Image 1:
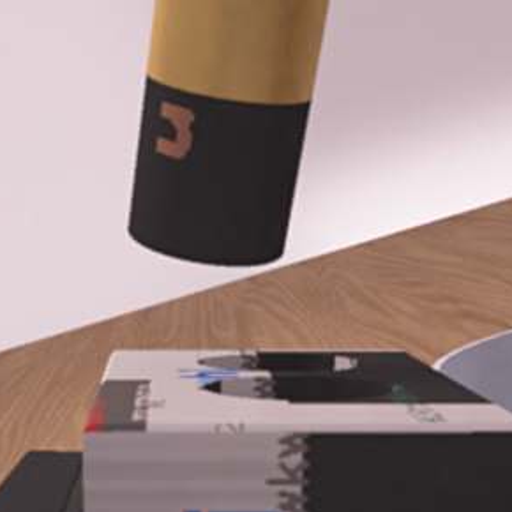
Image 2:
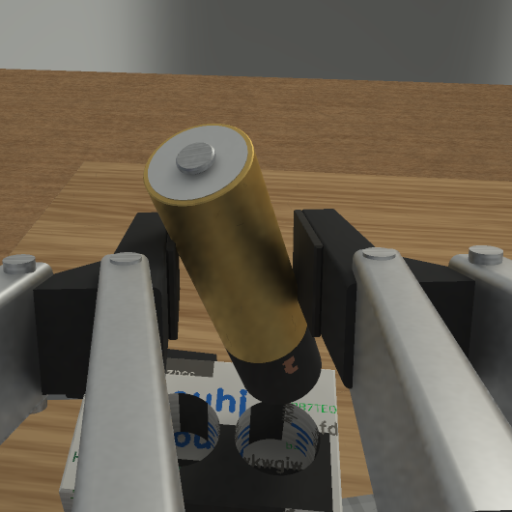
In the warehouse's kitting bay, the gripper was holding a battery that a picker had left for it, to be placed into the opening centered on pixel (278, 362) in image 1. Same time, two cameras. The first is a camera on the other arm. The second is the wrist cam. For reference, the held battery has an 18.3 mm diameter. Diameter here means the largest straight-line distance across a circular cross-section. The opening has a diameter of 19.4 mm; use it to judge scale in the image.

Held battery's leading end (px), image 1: (205, 243)
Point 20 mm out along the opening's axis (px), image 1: (281, 187)
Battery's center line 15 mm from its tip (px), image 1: (225, 110)
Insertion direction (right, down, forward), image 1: [0.00, 0.98, 0.22]
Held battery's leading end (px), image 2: (280, 367)
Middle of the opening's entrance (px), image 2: (277, 436)
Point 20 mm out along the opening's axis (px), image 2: (283, 383)
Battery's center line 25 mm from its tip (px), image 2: (255, 304)
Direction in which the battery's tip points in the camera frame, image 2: [0.29, 0.64, 0.72]
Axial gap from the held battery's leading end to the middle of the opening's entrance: 13.8 mm
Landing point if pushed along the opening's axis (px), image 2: (277, 403)
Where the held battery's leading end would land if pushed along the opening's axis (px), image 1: (205, 362)
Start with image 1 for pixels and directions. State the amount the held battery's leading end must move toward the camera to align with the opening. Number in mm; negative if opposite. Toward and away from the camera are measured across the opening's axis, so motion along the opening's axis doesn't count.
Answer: -0.7
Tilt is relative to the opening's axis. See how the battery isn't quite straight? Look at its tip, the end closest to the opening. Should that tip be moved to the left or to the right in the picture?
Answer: Right
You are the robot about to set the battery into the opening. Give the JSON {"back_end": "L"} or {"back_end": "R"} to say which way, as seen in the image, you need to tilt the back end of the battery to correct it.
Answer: {"back_end": "L"}
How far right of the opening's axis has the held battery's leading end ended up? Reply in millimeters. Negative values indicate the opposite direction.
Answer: -8.7
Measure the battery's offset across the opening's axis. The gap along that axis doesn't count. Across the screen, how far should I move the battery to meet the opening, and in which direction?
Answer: 8.7 mm to the right
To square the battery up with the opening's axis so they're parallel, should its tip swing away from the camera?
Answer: No
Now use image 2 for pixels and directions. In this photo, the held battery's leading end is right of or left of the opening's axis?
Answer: Left
